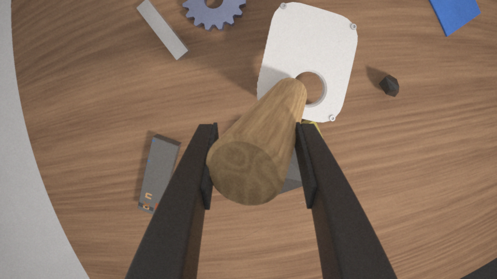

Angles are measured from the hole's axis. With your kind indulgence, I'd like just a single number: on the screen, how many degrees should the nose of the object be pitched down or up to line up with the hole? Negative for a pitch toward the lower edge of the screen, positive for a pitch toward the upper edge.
-7.1°
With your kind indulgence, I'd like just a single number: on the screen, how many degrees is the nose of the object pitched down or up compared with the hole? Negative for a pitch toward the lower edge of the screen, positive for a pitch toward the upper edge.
+7.1°
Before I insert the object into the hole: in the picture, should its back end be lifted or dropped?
Lifted
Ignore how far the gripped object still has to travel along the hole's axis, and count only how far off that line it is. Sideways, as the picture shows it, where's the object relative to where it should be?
Too far left
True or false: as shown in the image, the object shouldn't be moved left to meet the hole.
True
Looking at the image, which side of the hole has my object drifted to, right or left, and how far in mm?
Left, 13.9 mm
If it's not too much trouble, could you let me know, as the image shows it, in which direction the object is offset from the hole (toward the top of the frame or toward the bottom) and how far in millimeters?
Toward the bottom of the frame, 3.8 mm
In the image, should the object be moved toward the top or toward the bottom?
Top
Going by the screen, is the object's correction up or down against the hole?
The correction is up on the screen.
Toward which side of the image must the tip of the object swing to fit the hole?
Left
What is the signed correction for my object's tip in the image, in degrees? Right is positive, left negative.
-15.0°
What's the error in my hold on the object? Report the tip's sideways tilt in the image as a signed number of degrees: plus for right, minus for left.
15.0°
